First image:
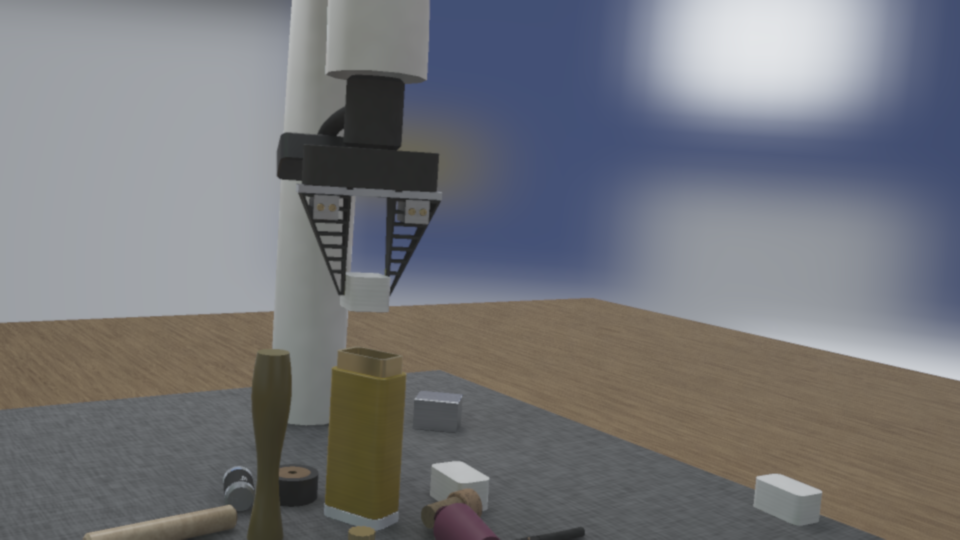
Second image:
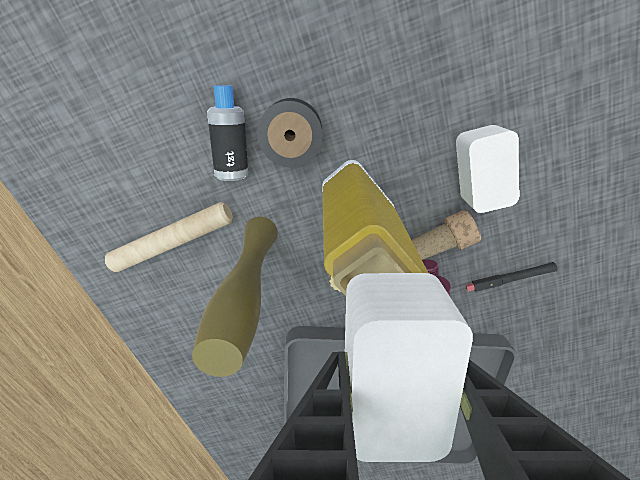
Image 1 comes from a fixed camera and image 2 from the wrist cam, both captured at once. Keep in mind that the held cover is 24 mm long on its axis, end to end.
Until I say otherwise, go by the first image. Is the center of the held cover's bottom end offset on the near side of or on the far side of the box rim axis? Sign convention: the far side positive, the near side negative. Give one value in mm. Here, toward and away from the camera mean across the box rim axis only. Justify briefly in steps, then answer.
The first image: leading end at (363, 308), box rim at (370, 353)
The second image: leading end at (389, 339), box rim at (387, 298)
Let g be the gap along the axis, d the offset away from the first image's camera, and s the offset to the right in the first image
s ≈ -6.2 mm
In the first image it looks 31.3 mm out along the axis: 0.98 g + 0.2 d = 31.3
In the second image it looks 12.6 mm out along the axis: 0.59 g - 0.7 d + 0.39 s = 12.6
Solving: g = 31.0 mm, d = 4.7 mm
So: 4.7
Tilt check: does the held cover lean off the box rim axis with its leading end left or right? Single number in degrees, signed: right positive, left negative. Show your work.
Leading end at (363, 308)
20 mm back along its center line: (365, 280)
If it were straight, that would be at (365, 280)
The difference has a component of 0.2 px left
At about 1.42 px/mm, that's 0.2 / 1.42 = 0.1 mm
Its back end leans asin(0.1 / 20) = 0° that way
So: 0
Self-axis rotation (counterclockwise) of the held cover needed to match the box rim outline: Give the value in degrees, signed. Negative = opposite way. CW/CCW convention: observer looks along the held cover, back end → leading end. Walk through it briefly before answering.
Across its leading end, its midline runs from (344, 308) to (383, 309)
Matched to the box rim, that would run from (351, 309) to (376, 307)
So it's rolled about 41° clockwise
So: 41
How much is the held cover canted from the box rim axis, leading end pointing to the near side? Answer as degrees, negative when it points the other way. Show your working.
If it were straight, the held cover would be seen about 81° from end-on
It's seen about 84° from end-on
Its back end leans 84 - 81 = 3° to the far side, so its leading end points to the near side
So: 3
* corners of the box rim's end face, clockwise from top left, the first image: (335, 350), (357, 346), (404, 355), (384, 360)
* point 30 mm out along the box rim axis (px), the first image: (372, 311)
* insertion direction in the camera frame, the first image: [-0.07, 0.99, 0.11]
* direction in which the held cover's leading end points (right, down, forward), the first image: [-0.05, 1.00, 0.05]
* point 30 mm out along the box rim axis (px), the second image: (403, 351)
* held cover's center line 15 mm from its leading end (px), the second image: (399, 373)
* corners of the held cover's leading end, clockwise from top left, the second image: (346, 272), (443, 272), (425, 396), (343, 396)
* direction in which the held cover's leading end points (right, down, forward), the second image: [0.00, -0.39, 0.92]
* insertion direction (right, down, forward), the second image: [0.01, -0.45, 0.89]
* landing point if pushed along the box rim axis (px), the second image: (375, 285)
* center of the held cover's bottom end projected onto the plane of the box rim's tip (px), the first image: (361, 351)
